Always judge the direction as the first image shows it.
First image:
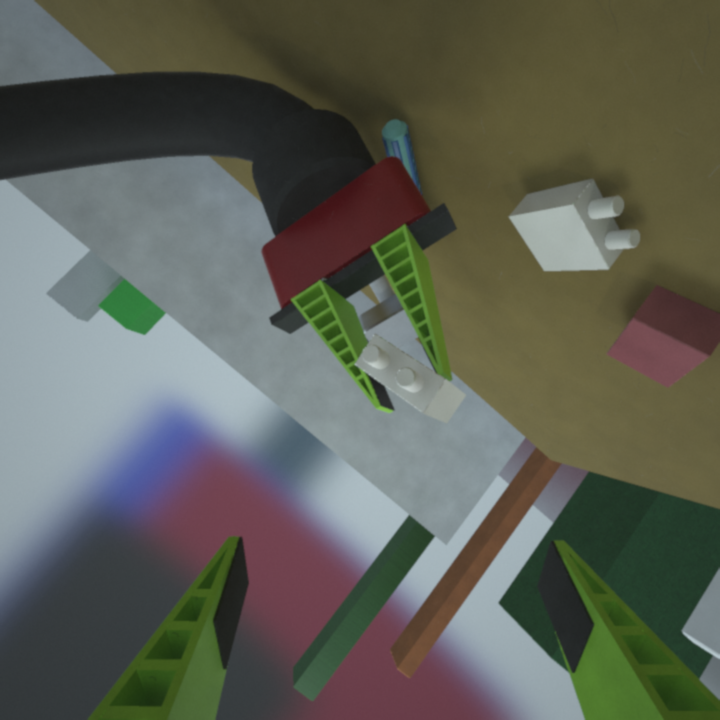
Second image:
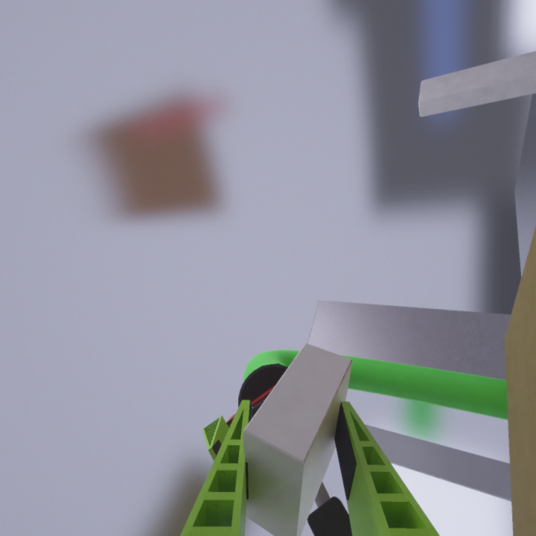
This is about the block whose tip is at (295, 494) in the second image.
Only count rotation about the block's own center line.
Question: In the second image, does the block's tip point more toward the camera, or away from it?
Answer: Away
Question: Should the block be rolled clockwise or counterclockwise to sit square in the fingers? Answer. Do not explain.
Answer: Clockwise
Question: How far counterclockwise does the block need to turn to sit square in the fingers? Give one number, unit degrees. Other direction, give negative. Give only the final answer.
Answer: -29.2
